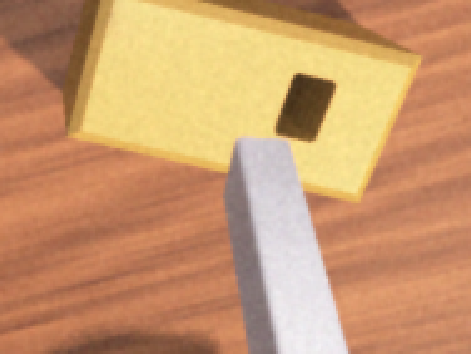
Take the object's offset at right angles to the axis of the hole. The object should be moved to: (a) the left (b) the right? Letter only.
b
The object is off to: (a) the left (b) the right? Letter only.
a
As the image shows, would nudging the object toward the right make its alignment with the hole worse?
No
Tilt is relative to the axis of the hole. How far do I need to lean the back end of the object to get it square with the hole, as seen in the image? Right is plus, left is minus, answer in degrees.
3°
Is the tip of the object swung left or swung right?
It's swung right.
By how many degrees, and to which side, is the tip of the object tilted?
3° to the right
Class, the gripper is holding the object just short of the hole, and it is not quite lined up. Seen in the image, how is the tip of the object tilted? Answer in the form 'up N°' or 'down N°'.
up 14°
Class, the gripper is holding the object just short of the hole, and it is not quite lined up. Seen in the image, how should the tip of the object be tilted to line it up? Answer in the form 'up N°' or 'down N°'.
down 14°
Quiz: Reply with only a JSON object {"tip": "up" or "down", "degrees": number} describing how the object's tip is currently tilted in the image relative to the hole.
{"tip": "up", "degrees": 14}
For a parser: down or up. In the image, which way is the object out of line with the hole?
down
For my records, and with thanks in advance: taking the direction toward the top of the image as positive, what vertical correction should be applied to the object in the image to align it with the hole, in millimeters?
+1 mm
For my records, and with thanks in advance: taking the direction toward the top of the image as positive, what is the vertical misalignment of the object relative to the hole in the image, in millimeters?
-1 mm
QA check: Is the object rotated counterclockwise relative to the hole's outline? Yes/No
Yes
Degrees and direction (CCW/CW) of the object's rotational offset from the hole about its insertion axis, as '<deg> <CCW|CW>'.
11 CCW
